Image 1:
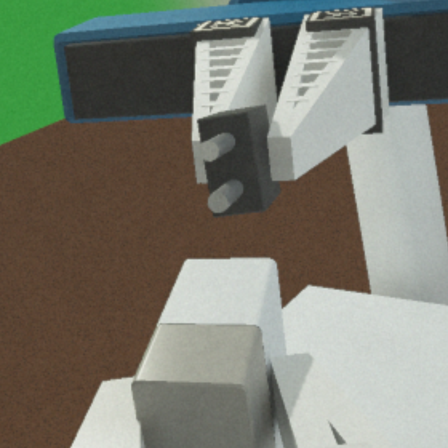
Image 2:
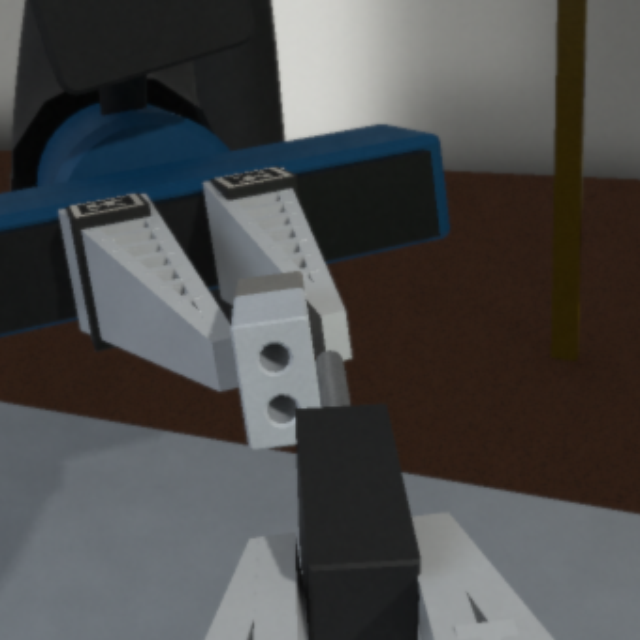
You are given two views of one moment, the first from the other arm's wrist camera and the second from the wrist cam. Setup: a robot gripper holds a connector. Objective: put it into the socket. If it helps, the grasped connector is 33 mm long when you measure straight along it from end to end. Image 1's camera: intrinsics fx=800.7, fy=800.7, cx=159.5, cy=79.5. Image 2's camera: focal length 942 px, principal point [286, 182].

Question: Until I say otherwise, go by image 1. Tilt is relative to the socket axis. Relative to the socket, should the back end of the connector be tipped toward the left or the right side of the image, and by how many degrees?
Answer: Toward the left side, 7 degrees
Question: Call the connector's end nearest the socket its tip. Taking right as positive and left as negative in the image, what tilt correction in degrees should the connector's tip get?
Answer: 7°
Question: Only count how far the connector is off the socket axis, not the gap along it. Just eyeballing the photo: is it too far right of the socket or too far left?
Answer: It's too far left.
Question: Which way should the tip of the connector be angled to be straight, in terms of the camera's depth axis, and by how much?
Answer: Away from the camera, 13°
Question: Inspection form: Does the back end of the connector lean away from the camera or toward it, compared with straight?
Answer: The back end leans 13° away from the camera.
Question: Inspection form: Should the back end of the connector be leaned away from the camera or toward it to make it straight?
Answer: The back end should be leaned 13° toward the camera.
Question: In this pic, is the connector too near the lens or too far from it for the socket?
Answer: Too near
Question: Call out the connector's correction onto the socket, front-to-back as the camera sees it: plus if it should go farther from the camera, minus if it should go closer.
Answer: +5.6 mm
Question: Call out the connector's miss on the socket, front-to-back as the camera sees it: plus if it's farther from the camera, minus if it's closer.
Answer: -5.6 mm
